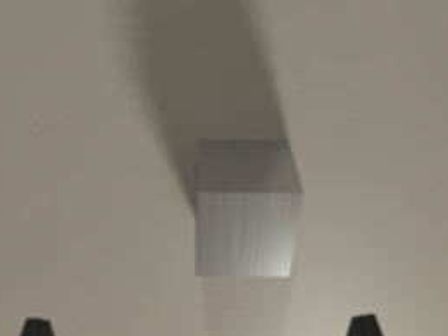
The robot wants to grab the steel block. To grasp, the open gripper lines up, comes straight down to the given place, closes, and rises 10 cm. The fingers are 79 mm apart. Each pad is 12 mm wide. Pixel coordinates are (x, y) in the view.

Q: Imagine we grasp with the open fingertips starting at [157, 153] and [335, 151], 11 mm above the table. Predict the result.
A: It's held firmly, and lifts cleanly.
